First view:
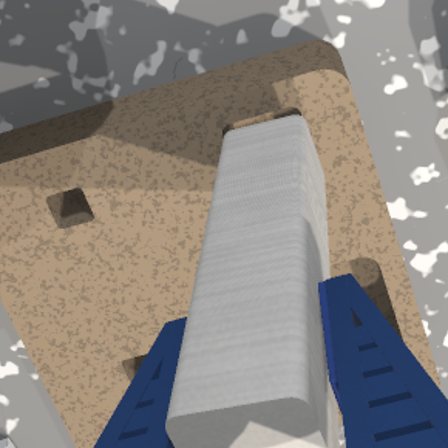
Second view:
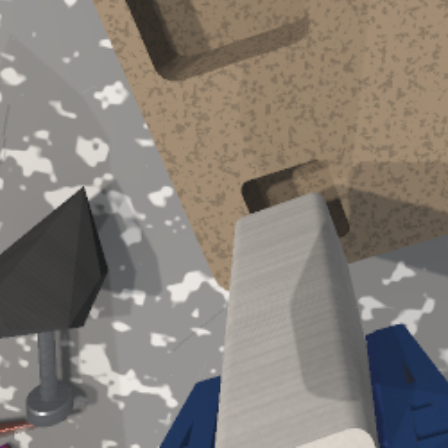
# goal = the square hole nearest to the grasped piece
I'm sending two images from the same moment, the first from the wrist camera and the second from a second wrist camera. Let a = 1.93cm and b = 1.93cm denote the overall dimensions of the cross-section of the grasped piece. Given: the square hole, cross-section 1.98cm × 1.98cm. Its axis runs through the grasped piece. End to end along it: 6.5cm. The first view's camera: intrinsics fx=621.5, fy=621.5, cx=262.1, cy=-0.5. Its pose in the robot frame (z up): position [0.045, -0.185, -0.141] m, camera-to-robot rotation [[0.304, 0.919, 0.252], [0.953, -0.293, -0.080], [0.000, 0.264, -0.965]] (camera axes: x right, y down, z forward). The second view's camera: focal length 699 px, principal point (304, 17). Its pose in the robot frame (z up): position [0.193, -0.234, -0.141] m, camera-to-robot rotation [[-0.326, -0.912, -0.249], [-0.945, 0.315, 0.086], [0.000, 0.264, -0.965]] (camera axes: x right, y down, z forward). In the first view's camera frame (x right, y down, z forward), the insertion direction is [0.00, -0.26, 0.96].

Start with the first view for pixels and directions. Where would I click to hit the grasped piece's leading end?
(274, 157)

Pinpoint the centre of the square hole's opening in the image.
(270, 151)

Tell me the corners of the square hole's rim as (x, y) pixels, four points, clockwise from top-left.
(219, 127), (298, 104), (321, 174), (244, 196)

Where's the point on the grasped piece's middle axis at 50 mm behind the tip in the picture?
(261, 352)

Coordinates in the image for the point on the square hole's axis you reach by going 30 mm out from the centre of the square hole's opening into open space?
(272, 226)

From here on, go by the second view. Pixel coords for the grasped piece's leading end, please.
(292, 246)

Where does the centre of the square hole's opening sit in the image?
(295, 209)

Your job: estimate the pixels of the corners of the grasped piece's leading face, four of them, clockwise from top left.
(232, 220), (320, 189), (350, 271), (263, 301)

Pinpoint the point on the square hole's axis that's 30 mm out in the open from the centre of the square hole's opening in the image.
(293, 298)

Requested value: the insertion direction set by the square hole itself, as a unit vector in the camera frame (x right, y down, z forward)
[0.00, -0.26, 0.96]

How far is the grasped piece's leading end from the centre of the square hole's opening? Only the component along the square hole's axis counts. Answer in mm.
9.0 mm

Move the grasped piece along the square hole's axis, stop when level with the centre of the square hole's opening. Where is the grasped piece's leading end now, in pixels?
(292, 222)

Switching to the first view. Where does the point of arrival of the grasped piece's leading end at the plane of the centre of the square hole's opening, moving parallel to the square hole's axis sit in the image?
(273, 138)

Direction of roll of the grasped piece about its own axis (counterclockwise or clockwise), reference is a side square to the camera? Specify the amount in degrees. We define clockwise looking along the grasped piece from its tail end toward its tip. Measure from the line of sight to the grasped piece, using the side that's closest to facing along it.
Counterclockwise, 20.7 deg

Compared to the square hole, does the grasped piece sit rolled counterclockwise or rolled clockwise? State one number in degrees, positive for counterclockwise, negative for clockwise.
0.0

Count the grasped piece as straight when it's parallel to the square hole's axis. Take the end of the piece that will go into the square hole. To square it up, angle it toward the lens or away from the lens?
Away from the lens

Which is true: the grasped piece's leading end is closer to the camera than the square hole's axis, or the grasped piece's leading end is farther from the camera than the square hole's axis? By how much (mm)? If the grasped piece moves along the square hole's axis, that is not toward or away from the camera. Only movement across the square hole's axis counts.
Closer, 3.2 mm

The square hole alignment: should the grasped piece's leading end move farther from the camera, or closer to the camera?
Farther
